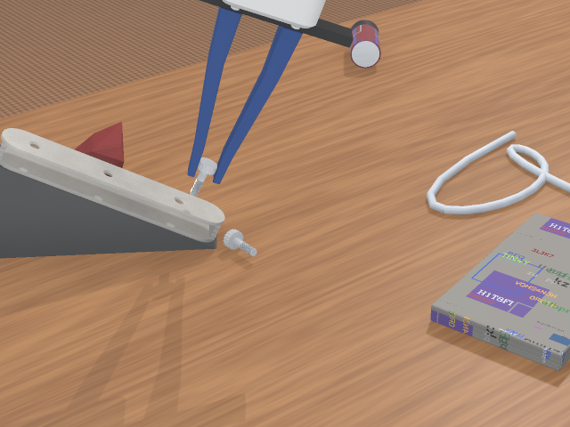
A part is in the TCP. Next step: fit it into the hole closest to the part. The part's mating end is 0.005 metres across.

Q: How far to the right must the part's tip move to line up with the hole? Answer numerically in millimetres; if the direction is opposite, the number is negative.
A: -5.6
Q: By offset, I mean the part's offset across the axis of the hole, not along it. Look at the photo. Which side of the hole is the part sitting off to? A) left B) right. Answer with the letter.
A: B
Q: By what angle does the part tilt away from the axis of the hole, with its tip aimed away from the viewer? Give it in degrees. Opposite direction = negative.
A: -1
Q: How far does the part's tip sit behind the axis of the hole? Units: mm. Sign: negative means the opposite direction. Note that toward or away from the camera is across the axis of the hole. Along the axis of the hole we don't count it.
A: -1.7
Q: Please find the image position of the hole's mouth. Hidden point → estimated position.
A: x=179, y=200
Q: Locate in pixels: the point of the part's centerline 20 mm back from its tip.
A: x=206, y=167
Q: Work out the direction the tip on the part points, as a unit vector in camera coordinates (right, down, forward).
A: [-0.43, 0.80, 0.41]
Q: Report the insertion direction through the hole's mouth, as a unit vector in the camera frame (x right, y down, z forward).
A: [-0.43, 0.80, 0.42]
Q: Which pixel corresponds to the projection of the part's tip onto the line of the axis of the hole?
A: x=185, y=188
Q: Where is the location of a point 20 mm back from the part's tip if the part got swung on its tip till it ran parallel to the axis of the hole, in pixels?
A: x=206, y=167
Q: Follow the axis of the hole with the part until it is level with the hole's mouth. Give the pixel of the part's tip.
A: x=187, y=205
